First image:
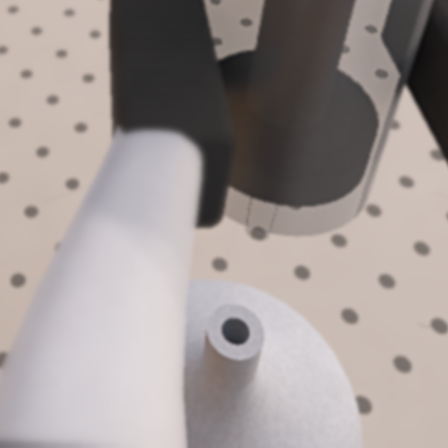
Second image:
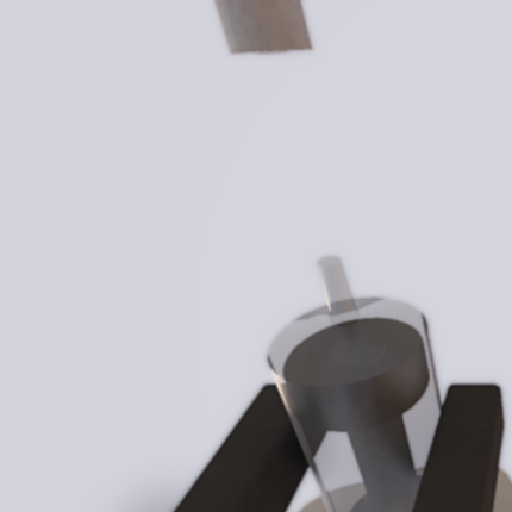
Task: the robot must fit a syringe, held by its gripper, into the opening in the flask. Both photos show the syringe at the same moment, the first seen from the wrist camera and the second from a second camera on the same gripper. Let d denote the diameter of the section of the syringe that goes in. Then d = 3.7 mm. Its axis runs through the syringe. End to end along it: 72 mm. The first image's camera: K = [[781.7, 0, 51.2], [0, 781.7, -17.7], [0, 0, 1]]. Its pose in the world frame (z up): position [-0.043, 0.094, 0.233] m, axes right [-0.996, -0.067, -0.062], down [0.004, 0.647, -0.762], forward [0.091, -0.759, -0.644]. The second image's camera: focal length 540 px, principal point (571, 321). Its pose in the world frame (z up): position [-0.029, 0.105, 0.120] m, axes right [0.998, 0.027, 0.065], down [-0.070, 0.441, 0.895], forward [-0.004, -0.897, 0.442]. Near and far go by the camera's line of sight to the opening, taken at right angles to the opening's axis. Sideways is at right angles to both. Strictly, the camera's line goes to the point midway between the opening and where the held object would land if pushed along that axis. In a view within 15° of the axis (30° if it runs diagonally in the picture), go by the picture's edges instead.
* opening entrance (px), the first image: (235, 331)
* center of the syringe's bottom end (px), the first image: (257, 231)
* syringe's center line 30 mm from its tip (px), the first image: (299, 42)
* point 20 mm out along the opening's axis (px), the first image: (249, 258)
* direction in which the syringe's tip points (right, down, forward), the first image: [-0.01, 0.84, 0.54]
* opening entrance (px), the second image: (273, 52)
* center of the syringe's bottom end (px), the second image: (328, 260)
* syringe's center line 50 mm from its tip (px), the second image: (397, 502)
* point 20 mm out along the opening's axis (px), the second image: (321, 229)
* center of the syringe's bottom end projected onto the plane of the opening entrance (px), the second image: (271, 52)
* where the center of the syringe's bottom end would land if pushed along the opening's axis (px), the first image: (239, 324)
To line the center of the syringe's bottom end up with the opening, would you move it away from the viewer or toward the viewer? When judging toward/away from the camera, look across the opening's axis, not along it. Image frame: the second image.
toward
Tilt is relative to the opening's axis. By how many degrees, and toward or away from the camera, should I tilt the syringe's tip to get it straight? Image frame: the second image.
9 degrees, away from the camera.
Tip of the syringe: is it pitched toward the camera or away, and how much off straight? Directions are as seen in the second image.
Toward, 9°
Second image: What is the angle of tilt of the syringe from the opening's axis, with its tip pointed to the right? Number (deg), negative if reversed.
0
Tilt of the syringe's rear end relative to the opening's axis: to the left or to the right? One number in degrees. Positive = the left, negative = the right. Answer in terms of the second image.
0
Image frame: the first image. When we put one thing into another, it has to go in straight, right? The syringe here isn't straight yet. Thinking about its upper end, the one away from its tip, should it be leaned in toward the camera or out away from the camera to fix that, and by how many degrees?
In toward the camera, 9 degrees.
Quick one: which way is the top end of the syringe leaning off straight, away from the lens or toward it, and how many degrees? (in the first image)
Away from the lens, 9°
